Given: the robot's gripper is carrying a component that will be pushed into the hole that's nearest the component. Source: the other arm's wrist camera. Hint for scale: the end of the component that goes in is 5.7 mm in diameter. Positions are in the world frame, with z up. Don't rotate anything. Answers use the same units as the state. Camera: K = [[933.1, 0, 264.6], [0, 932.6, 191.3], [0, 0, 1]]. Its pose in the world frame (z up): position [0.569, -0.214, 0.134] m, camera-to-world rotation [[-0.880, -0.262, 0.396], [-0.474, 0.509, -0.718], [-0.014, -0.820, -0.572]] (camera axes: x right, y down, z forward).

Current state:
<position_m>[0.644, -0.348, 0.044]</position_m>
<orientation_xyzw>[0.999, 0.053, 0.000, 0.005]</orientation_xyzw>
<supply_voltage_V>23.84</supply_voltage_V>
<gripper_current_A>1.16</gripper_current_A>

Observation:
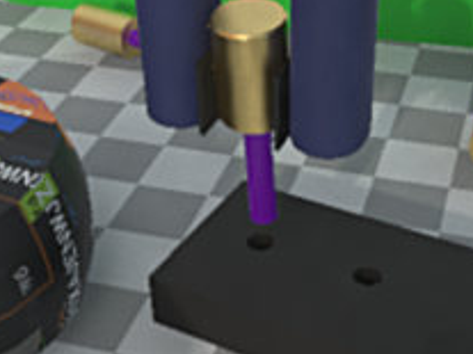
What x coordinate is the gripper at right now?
0.644 m
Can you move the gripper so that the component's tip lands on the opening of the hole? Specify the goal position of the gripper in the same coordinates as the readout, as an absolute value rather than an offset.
[0.645, -0.348, 0.037]
